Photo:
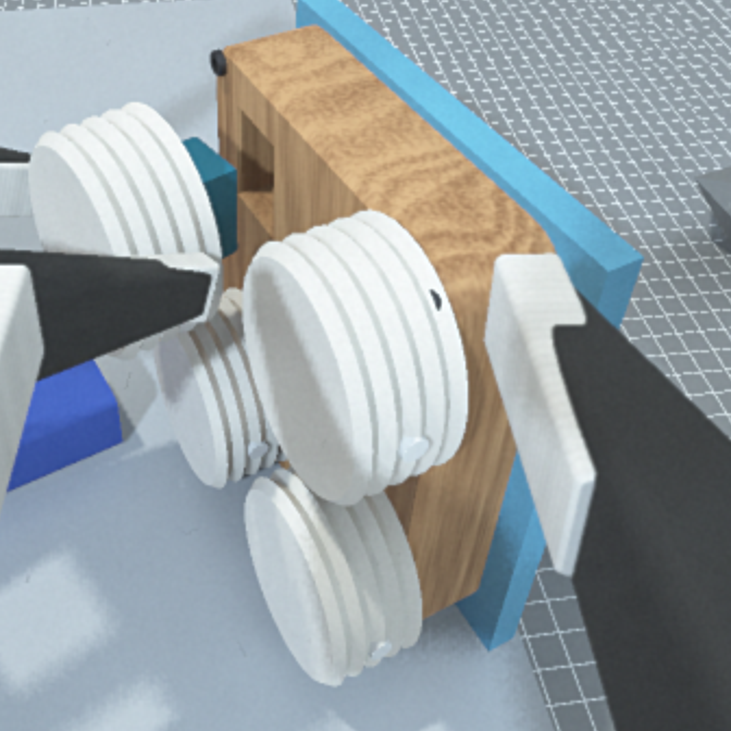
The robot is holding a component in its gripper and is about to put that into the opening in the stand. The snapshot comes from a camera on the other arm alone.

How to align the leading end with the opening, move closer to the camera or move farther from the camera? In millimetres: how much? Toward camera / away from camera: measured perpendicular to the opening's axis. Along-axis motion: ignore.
0.8 mm closer
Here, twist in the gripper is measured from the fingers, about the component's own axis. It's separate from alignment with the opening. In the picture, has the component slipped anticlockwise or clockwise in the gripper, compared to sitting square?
clockwise
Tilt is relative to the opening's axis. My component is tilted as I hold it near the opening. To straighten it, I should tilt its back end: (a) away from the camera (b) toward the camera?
a
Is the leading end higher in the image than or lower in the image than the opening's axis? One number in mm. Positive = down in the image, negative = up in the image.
2.4
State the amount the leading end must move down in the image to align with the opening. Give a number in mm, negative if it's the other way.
-2.4
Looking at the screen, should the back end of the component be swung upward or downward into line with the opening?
upward
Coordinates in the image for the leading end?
(218, 193)
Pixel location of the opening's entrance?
(254, 172)
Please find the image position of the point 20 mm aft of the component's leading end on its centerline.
(147, 224)
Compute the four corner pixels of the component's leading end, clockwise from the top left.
(198, 137), (237, 169), (237, 248), (201, 215)
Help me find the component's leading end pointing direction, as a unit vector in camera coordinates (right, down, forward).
[0.80, -0.36, 0.48]
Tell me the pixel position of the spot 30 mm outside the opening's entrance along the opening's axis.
(140, 206)
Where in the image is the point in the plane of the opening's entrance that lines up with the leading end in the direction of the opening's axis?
(256, 181)
